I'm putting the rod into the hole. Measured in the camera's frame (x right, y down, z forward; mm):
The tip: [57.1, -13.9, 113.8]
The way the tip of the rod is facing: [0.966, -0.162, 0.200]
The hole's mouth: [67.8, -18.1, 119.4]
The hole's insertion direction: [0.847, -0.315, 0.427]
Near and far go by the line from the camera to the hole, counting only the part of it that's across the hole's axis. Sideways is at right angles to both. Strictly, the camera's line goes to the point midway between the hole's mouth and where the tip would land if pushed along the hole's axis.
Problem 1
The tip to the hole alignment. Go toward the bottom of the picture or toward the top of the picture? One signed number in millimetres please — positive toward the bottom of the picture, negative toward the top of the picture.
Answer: 0
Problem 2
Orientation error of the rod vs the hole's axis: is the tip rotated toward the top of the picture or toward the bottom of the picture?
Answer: Down
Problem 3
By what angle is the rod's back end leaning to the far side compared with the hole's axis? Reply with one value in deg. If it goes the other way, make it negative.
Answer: +12.6
